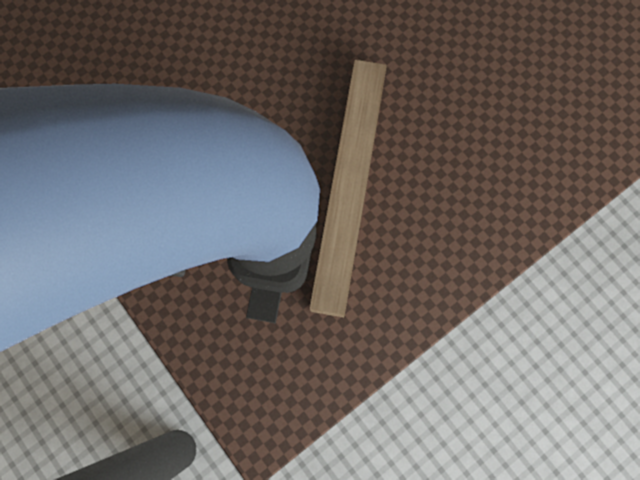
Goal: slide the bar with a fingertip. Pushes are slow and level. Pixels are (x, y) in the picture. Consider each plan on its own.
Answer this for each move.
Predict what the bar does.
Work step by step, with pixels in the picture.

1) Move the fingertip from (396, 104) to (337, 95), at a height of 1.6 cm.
Center of mass: (349, 185)
Looking along the push, its line passes 9.2 cm right of the center of mass.
Pushing on the right turns it counterclockwise.
Answer: It slides, and turns counterclockwise by about 20° (seen from above).

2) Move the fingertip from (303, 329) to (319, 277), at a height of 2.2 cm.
Center of mass: (349, 185)
The line of the push goes through the center of mass.
That leaves almost no lever to turn it.
Answer: It slides along with almost no turn.

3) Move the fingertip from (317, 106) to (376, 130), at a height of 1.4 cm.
Center of mass: (349, 185)
Looking along the push, its line passes 6.4 cm left of the center of mass.
Pushing on the left turns it clockwise.
Answer: It slides, and turns clockwise by about 15° (seen from above).

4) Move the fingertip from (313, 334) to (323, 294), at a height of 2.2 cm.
Center of mass: (349, 185)
The line of the push goes through the center of mass.
That leaves almost no lever to turn it.
Answer: It slides along with almost no turn.

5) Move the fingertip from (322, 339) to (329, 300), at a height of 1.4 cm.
Center of mass: (349, 185)
The line of the push goes through the center of mass.
That leaves almost no lever to turn it.
Answer: It slides along with almost no turn.
